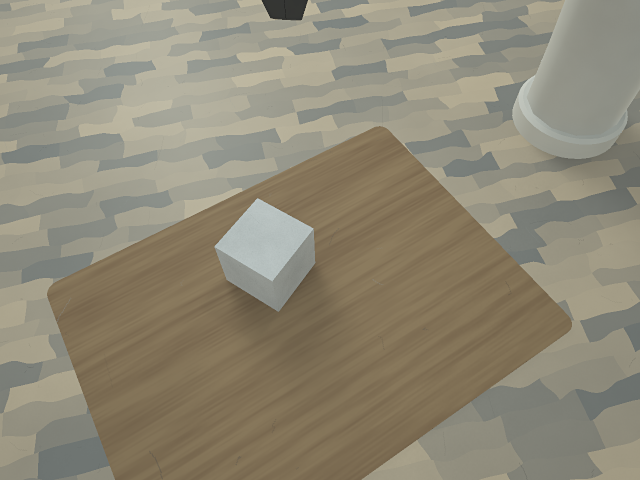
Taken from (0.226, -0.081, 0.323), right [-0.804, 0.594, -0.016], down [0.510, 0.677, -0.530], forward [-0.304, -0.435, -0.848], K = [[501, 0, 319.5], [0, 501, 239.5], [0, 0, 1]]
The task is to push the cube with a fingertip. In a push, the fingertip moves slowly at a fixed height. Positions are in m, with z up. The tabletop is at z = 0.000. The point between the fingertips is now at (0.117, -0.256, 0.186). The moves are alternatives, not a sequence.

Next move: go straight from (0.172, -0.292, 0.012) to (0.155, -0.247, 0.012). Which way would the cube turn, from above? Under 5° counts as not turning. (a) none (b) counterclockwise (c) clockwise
a

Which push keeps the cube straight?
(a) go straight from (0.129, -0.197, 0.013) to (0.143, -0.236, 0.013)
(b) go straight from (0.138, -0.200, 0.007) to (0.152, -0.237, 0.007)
(b)
